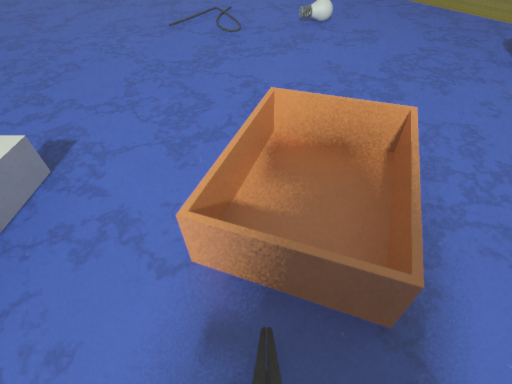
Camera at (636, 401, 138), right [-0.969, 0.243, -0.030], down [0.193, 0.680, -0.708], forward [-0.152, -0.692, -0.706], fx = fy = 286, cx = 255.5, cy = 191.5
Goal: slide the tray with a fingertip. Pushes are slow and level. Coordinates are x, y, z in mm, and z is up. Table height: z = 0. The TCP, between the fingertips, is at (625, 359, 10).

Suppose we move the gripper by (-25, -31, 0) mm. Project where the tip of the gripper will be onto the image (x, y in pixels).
(297, 259)

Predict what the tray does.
It slides along with almost no turn.
